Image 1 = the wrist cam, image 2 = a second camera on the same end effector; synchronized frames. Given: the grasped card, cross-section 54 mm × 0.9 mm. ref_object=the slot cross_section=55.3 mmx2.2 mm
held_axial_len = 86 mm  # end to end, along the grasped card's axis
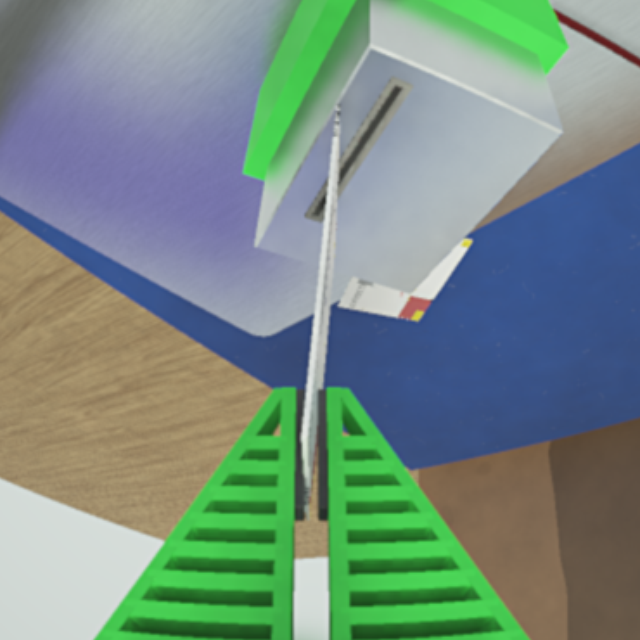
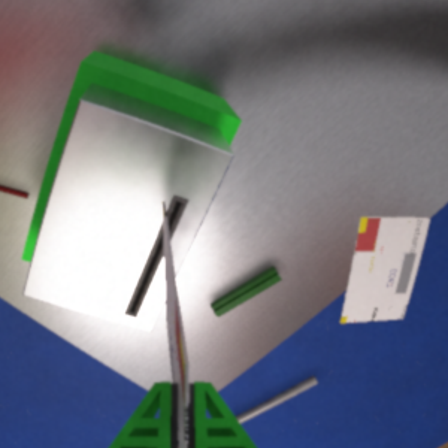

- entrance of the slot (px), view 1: (353, 158)
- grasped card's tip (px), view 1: (336, 181)
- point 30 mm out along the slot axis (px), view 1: (349, 240)
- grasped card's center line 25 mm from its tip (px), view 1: (329, 251)
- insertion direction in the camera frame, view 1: [0.07, -0.80, 0.59]
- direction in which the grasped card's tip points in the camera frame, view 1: [0.09, -0.80, 0.60]
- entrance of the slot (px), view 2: (153, 261)
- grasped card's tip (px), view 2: (165, 264)
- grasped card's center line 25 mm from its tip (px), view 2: (169, 301)
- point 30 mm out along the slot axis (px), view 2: (155, 304)
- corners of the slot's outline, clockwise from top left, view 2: (176, 202), (181, 204), (134, 313), (129, 312)
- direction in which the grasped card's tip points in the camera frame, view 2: [-0.09, -0.57, 0.82]
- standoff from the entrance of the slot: 6.9 mm
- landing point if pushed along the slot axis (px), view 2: (164, 255)
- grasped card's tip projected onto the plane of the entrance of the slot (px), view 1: (337, 164)
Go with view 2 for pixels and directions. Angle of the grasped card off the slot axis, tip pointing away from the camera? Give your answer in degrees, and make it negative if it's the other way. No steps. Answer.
-1
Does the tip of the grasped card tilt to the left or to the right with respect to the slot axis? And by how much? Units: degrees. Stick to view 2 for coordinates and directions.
1 degree left
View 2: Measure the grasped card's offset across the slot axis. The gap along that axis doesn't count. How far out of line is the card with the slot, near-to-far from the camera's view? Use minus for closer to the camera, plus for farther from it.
-2.4 mm
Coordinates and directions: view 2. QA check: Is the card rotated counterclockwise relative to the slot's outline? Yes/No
Yes
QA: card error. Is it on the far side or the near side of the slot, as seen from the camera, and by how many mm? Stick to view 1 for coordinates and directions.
Far side, 2.5 mm
